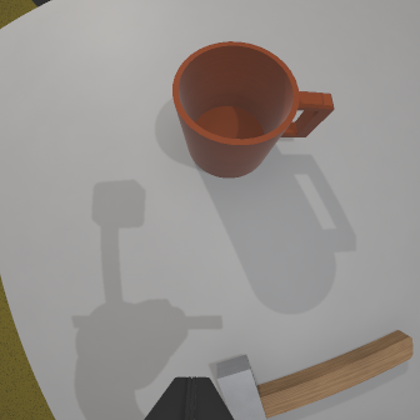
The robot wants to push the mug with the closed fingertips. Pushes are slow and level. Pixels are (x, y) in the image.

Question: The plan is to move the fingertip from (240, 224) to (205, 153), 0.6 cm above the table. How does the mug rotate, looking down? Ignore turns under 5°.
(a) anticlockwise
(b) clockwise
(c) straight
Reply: b
